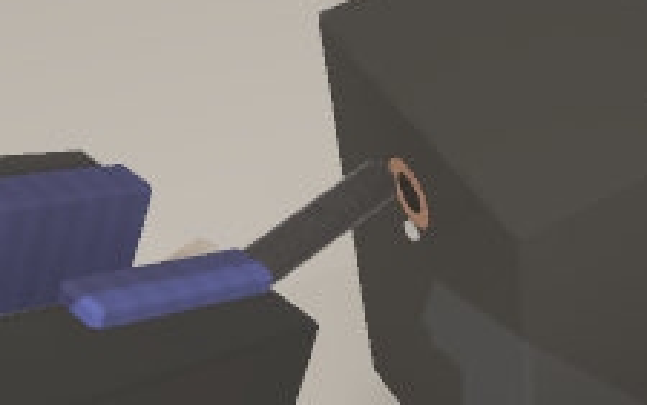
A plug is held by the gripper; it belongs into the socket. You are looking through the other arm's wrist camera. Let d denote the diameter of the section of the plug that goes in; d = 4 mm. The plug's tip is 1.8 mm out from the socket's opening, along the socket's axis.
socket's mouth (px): (409,192)
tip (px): (385,176)
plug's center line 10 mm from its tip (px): (300,236)
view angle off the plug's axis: 63°
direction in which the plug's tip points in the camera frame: [0.64, -0.50, 0.59]
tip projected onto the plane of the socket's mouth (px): (403,168)

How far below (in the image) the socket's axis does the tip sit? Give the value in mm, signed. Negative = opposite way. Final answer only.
-2

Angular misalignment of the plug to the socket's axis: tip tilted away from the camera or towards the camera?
away

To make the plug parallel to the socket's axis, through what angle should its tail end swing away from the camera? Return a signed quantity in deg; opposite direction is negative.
11

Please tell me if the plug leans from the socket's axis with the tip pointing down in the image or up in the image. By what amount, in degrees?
up, 10°

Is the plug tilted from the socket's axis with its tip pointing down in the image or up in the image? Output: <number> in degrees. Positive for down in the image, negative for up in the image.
-10
